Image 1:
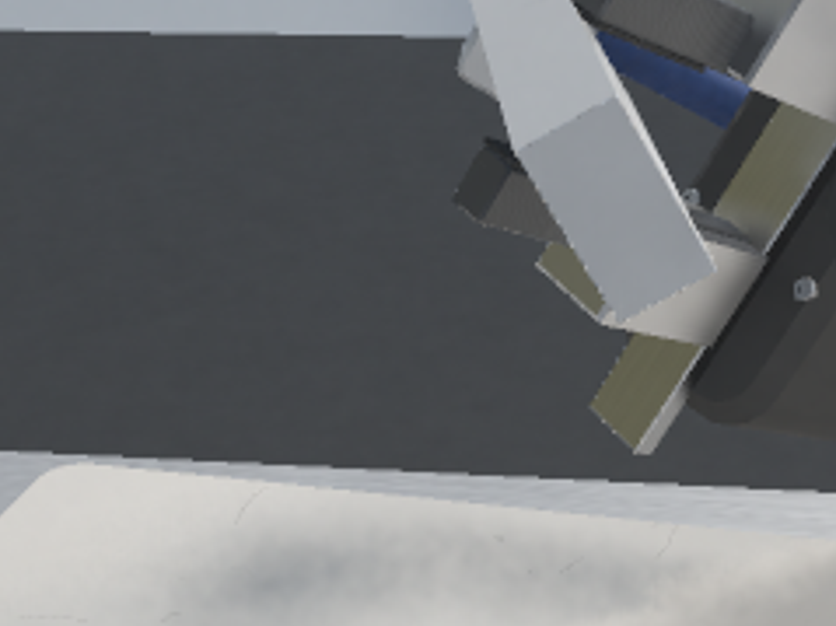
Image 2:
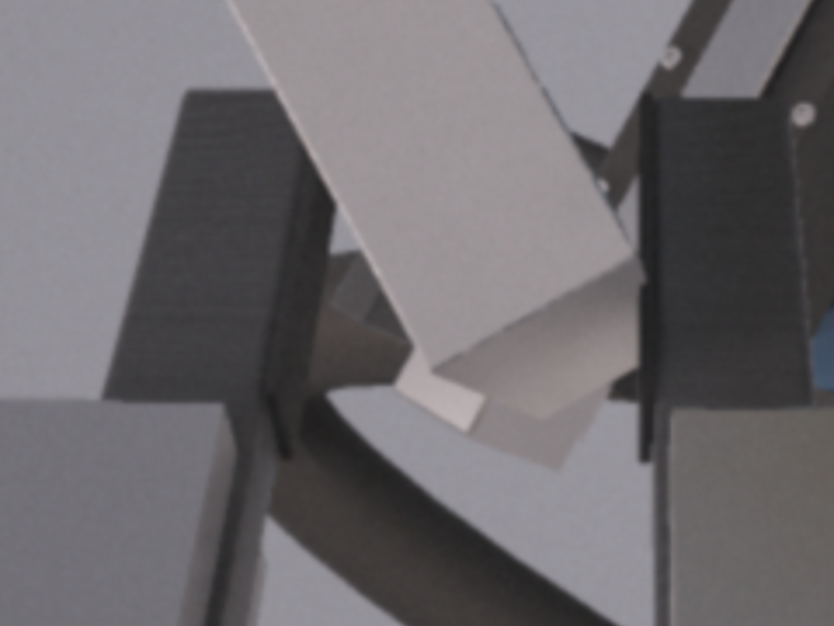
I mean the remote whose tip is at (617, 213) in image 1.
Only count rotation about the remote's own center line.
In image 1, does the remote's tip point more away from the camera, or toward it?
Toward

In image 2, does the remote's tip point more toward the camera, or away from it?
Away

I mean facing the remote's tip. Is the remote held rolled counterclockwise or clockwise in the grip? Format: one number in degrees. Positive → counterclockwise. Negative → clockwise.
-30
